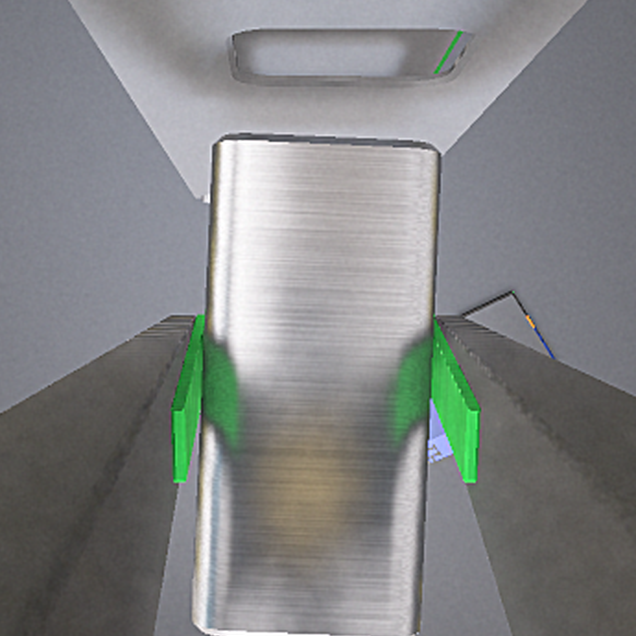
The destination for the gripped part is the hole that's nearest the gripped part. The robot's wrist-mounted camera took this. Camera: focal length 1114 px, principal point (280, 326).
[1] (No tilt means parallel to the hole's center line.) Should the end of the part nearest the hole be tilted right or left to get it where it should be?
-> left

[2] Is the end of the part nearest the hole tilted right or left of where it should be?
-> right

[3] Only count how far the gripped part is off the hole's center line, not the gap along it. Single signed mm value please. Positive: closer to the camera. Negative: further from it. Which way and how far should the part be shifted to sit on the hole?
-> 3.4

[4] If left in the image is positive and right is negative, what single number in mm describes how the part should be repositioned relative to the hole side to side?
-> -3.4 mm
